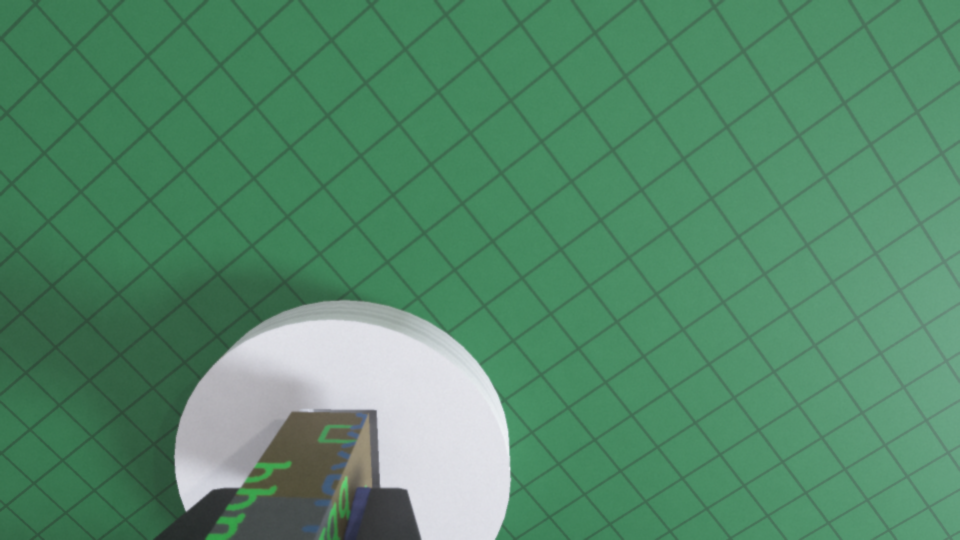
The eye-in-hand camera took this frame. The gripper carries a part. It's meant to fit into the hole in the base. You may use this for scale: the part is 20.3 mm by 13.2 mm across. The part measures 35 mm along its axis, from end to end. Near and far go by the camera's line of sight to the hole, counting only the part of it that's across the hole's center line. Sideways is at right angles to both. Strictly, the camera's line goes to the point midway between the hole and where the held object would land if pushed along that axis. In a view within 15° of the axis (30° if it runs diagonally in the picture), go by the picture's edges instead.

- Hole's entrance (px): [341, 461]
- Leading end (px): [333, 464]
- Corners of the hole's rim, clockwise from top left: [299, 408], [376, 409], [381, 511], [307, 510]
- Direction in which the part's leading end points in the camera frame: [0.05, -0.26, 0.96]
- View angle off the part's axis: 35°
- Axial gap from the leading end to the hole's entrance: 5.1 mm
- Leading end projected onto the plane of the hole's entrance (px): [340, 449]
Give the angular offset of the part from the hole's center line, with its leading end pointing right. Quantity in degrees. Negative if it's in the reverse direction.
2
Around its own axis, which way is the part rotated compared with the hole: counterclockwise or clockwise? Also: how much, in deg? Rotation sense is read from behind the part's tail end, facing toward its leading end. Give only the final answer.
0°
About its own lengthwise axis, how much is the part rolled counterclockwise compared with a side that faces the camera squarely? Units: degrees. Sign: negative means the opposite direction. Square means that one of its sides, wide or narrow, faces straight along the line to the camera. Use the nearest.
25
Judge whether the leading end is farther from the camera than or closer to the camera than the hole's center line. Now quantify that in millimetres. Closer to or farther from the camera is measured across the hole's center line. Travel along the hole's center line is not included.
2.3 mm closer
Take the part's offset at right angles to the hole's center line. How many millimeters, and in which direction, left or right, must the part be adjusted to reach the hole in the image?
1.0 mm, right
